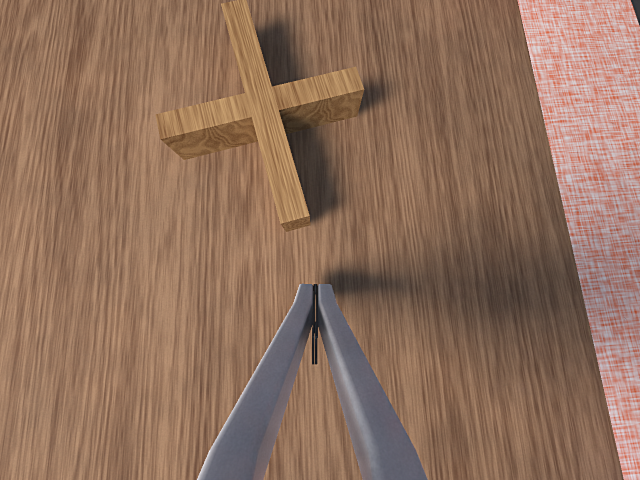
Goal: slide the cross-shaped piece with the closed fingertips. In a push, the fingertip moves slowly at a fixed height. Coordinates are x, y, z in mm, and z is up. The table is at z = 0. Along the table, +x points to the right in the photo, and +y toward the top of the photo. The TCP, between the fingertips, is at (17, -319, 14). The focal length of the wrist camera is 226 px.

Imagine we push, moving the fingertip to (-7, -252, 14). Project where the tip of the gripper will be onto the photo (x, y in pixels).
(281, 192)

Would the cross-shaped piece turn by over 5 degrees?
No

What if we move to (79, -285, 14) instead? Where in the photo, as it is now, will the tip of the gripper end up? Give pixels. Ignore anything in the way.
(411, 242)

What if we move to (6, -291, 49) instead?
(294, 242)
